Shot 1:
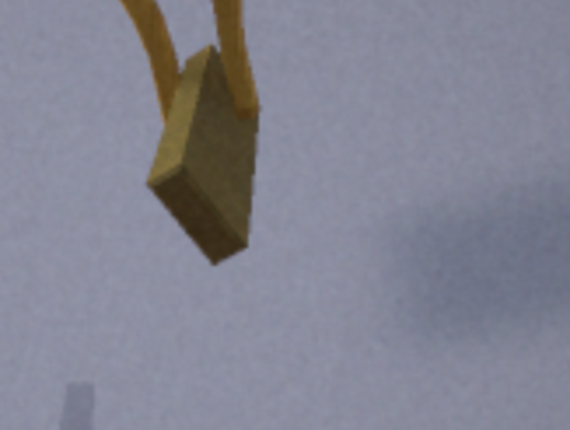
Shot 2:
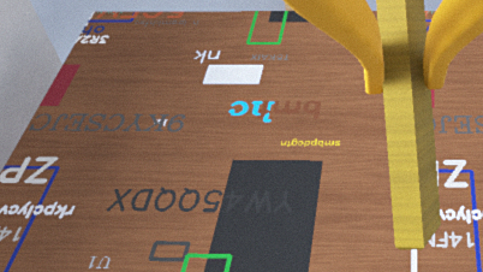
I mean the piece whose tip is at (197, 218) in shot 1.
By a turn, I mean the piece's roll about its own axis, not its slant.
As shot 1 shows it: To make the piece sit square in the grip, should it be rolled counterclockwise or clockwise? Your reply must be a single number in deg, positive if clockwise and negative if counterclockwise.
20
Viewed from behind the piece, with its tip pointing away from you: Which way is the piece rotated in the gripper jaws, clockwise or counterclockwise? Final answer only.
Clockwise
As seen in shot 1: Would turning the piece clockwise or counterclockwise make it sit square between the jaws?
Clockwise
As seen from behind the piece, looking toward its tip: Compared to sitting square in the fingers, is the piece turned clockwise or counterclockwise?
Clockwise
